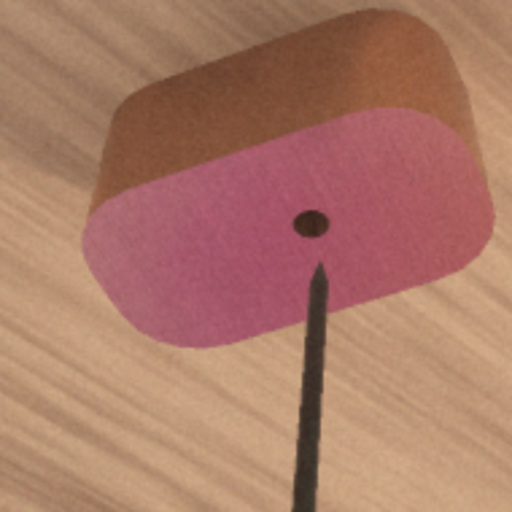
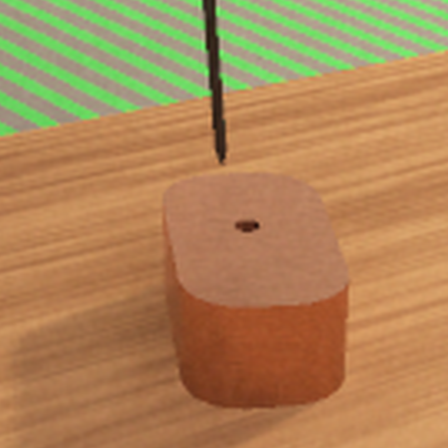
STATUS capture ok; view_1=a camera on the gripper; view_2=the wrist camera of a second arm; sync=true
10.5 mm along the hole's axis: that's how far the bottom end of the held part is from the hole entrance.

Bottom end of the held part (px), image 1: [320, 262]
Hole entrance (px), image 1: [311, 224]
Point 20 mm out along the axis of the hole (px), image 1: [313, 365]
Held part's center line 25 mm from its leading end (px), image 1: [306, 466]
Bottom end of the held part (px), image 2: [222, 166]
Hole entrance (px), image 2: [246, 225]
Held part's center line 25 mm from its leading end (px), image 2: [211, 32]
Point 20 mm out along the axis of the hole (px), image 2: [247, 121]
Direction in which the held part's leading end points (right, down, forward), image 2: [-0.01, 0.79, 0.62]
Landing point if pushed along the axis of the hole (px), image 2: [222, 219]
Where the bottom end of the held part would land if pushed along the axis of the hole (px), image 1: [319, 194]

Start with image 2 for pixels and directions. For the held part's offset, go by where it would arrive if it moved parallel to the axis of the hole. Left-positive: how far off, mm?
4.3 mm

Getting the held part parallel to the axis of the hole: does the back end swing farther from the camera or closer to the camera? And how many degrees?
Farther, 2.9 deg

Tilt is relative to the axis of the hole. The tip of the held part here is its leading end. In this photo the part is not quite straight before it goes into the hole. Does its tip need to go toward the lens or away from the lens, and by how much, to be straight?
Toward the lens, 2.9°

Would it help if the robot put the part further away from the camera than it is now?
No

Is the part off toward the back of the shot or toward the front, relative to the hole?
Toward the back

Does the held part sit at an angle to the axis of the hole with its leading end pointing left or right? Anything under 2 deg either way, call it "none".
Right

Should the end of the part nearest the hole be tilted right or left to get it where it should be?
left

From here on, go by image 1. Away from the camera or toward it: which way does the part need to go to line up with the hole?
away

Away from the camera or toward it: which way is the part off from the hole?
toward
